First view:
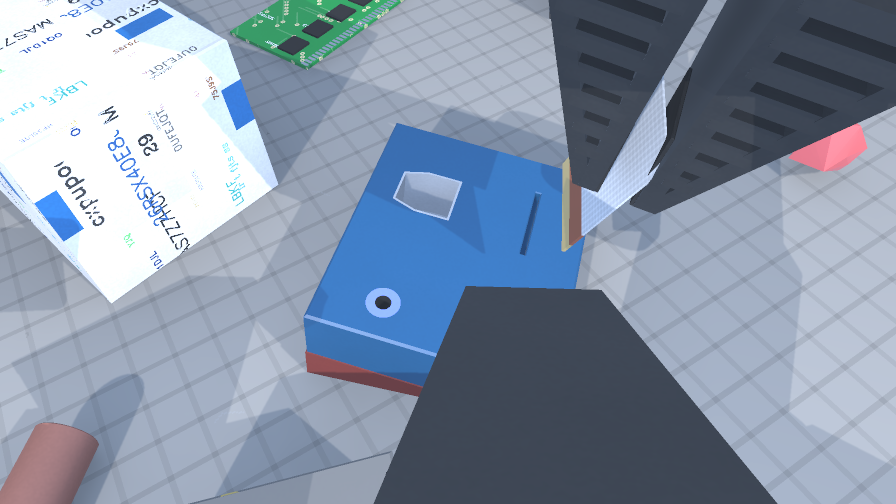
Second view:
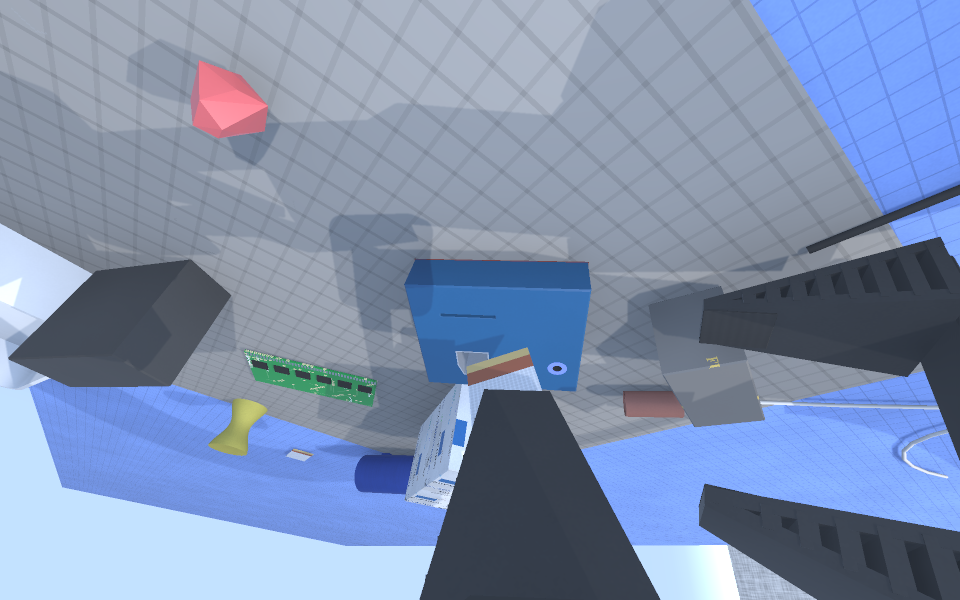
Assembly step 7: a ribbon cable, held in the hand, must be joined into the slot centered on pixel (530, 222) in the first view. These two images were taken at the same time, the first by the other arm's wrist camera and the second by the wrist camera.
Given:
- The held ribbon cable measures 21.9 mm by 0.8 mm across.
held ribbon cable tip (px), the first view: [563, 206]
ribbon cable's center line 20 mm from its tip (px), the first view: [604, 167]
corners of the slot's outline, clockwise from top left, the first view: [535, 192], [540, 193], [525, 254], [519, 253]
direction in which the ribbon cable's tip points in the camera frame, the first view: [-0.26, 0.33, 0.91]
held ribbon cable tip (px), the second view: [497, 357]
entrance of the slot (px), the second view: [467, 316]
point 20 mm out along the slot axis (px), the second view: [458, 353]
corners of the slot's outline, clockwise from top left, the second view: [440, 314], [495, 316], [495, 318], [440, 316]
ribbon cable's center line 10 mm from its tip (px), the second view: [500, 376]
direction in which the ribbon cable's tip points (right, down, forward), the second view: [-0.08, -0.46, 0.88]
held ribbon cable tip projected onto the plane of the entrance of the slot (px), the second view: [503, 308]
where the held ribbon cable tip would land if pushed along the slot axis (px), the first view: [539, 269]
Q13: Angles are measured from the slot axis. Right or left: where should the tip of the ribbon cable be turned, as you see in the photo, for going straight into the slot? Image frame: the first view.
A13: right
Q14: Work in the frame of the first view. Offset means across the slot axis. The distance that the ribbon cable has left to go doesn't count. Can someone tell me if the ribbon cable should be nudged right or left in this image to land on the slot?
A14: It should be nudged left.
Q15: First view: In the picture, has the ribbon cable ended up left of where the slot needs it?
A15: No
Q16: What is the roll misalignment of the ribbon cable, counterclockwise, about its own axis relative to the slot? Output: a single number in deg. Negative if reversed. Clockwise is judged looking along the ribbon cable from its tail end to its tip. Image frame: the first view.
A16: 14
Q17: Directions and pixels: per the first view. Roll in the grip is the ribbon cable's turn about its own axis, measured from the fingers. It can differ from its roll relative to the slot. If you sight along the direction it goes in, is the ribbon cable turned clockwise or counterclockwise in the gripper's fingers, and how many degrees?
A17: Counterclockwise, 18 degrees
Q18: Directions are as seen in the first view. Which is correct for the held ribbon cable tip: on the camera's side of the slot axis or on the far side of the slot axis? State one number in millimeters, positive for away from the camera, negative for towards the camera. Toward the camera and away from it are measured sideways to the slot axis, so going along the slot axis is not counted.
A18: -14.4
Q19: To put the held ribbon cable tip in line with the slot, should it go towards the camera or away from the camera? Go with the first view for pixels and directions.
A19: away
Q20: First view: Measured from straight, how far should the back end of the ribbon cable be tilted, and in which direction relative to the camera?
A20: 13°, away from the camera
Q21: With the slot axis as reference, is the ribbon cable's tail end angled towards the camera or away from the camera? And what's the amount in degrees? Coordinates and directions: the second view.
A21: 15 deg towards
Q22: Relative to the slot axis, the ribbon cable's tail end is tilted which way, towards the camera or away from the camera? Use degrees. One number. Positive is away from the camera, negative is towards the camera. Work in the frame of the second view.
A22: -15
